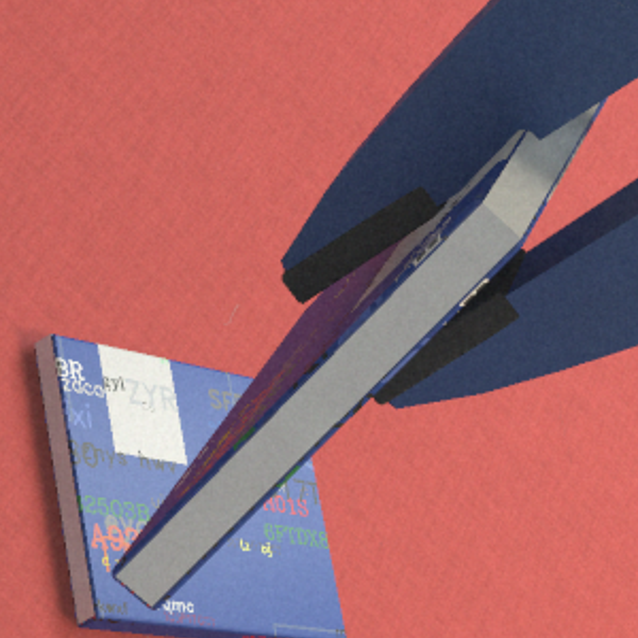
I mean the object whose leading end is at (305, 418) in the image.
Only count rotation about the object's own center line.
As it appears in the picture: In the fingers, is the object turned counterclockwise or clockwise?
Counterclockwise

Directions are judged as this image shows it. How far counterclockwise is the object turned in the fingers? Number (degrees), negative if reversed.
12.0

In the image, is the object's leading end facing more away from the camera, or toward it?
Toward
